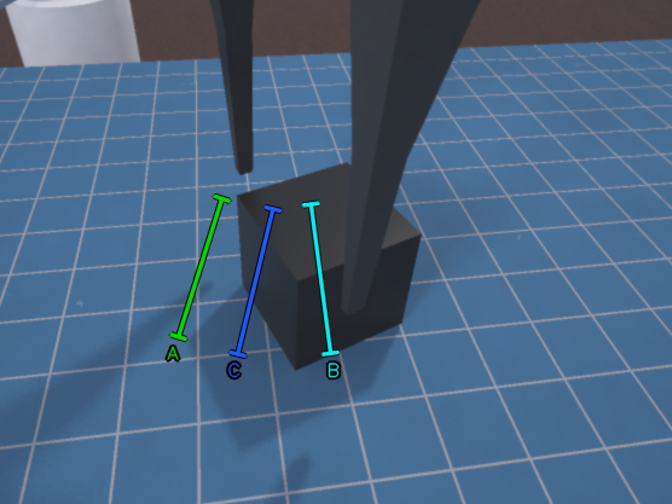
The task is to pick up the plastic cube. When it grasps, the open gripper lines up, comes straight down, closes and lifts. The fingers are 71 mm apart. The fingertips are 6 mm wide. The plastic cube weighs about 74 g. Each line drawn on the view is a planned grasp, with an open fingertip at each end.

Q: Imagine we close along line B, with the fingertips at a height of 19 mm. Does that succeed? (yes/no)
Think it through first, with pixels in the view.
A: Open fingertips: [310, 204] and [330, 353]
Way in: clear.
The fingers overlap it by 25 mm from their tips.
Width at the pads: 50 mm
Once gripped, the pads press on it about 25° from head-on.
Weight: about 74 g
Center of mass: [322, 261], 1 mm horizontally from the middle of where it's gripped
The pads can hold that.
Answer: yes
